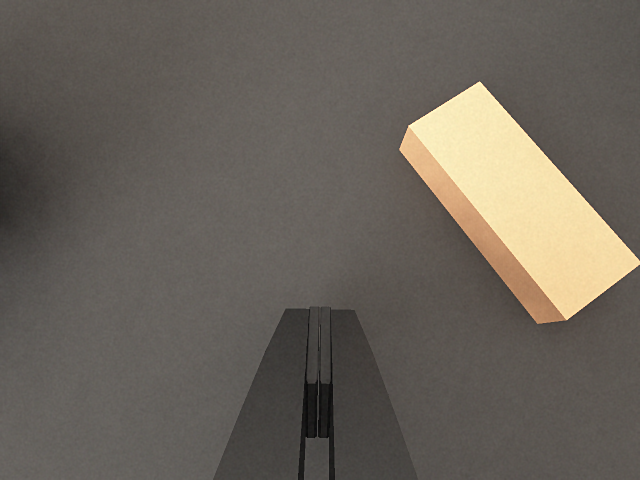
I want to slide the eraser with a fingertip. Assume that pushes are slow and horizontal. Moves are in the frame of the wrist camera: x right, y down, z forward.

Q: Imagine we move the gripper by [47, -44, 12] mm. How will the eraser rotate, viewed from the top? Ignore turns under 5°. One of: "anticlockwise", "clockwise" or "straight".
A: clockwise
